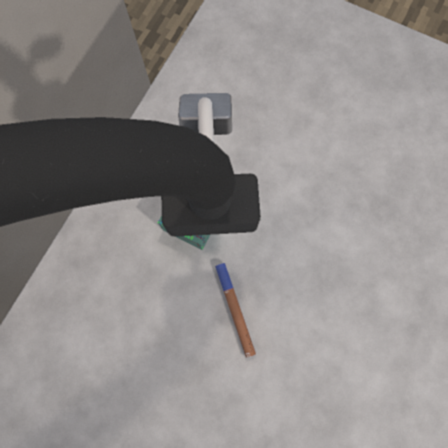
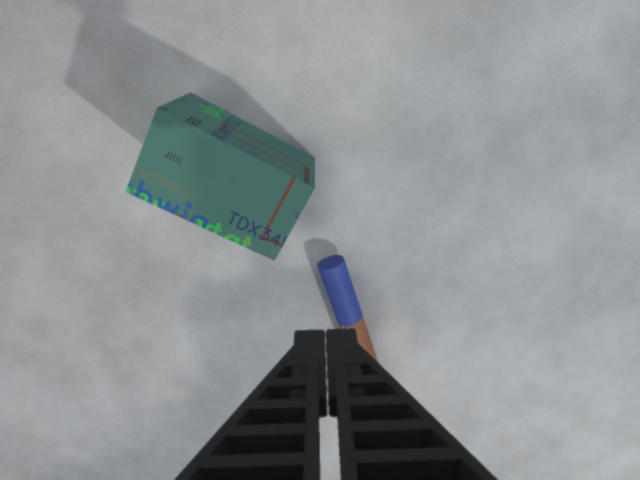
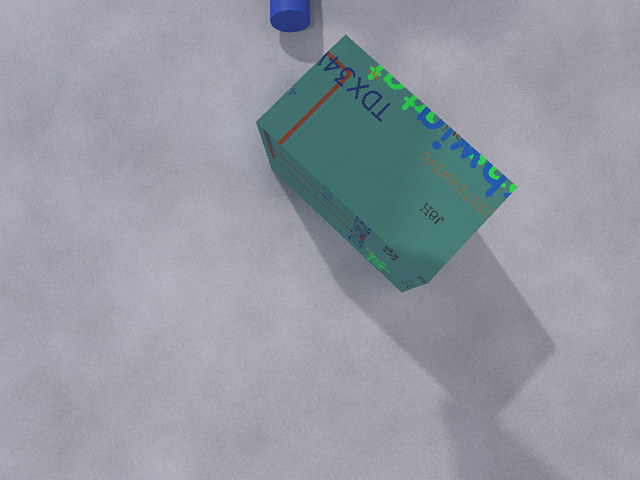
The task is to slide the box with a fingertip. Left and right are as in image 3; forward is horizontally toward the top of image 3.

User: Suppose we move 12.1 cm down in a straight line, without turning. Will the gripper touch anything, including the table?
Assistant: Yes
